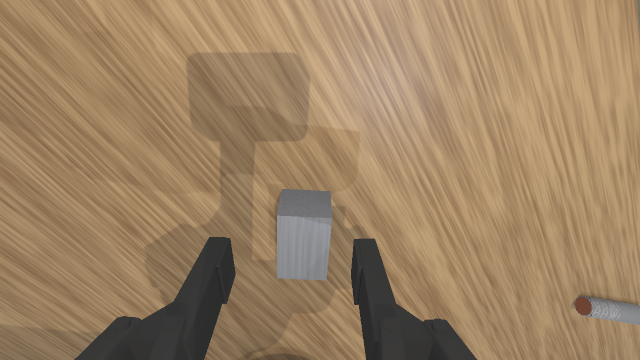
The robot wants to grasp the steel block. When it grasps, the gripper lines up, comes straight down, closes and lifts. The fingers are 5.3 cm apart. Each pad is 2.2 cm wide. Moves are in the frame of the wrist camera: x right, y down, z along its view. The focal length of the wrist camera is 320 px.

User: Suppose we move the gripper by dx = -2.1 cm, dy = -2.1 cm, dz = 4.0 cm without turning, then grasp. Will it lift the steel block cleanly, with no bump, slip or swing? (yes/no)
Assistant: no

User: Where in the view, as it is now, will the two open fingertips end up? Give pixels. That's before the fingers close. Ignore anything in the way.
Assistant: (216, 202) and (308, 203)

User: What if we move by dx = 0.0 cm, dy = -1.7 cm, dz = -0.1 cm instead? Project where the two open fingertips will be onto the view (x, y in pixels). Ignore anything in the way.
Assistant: (232, 219) and (352, 220)

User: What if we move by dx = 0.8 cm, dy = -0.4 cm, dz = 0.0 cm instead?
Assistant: (250, 247) and (369, 248)
